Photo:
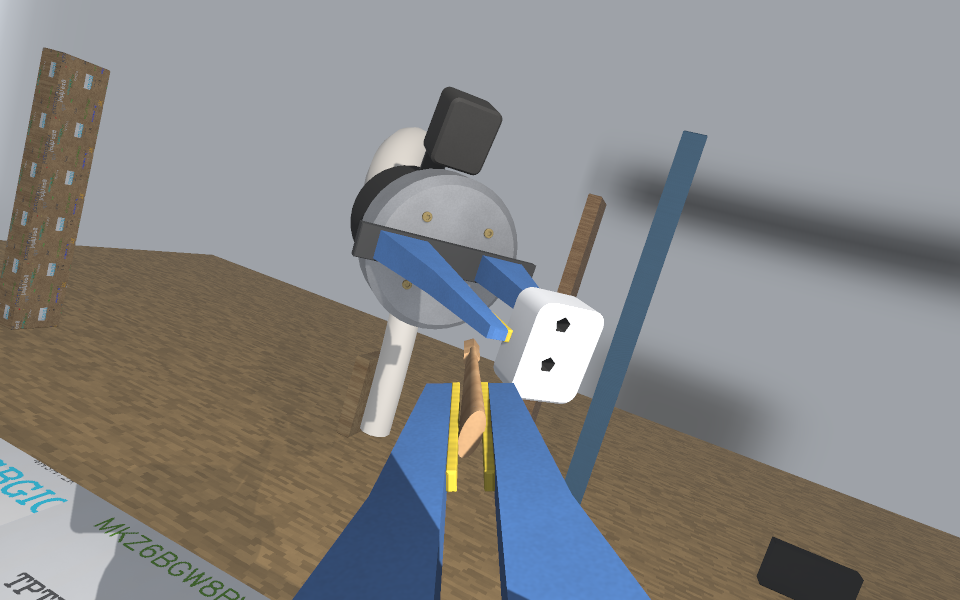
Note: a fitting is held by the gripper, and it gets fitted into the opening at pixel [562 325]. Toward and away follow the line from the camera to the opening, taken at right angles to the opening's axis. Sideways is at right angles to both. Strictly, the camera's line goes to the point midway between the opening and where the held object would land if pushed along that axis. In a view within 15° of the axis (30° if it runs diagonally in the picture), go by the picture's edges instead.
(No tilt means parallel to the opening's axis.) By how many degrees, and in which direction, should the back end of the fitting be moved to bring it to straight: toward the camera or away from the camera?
18°, away from the camera

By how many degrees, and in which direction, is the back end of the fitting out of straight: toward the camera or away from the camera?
18°, toward the camera

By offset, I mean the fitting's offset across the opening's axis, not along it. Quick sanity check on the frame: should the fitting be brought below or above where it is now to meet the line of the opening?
Above

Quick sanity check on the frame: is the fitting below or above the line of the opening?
Below

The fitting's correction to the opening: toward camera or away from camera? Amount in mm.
Away from camera, 19.9 mm.

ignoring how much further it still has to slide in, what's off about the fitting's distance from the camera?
it's too close

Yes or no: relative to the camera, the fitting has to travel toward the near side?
No
